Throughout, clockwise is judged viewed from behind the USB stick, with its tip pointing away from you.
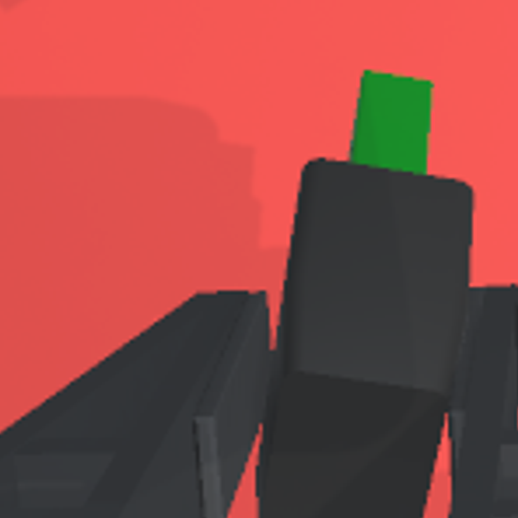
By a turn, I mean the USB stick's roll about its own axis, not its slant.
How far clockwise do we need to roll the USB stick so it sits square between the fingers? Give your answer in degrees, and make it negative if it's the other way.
-13.0

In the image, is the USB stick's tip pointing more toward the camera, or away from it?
away

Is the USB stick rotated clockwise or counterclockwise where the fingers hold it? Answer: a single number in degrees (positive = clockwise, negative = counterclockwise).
13.0
